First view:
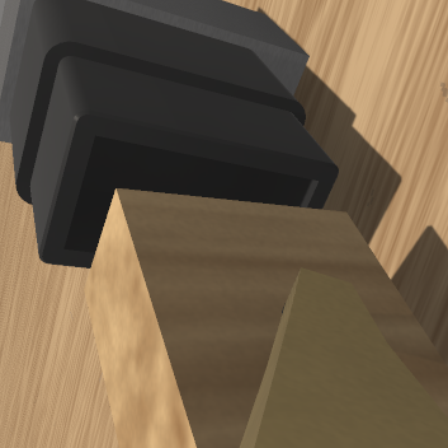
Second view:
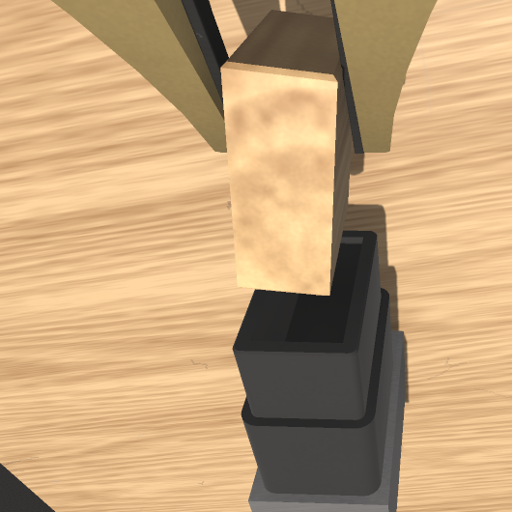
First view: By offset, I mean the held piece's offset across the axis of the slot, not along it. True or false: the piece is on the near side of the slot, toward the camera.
True
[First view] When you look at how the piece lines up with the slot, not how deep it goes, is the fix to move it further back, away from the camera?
Yes
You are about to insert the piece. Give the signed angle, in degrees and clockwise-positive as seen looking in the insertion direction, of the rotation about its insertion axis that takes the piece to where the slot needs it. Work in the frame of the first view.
+2°
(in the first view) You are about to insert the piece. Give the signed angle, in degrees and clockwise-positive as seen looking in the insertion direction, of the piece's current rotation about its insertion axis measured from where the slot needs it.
-2°
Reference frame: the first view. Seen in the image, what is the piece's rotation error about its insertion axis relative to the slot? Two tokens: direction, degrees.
anticlockwise 2
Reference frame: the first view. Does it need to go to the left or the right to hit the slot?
left
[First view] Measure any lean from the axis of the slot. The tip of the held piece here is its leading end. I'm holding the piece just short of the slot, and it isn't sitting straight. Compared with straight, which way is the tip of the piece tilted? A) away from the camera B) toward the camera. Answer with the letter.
B
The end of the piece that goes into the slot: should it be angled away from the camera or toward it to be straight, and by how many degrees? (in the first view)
Away from the camera, 8°
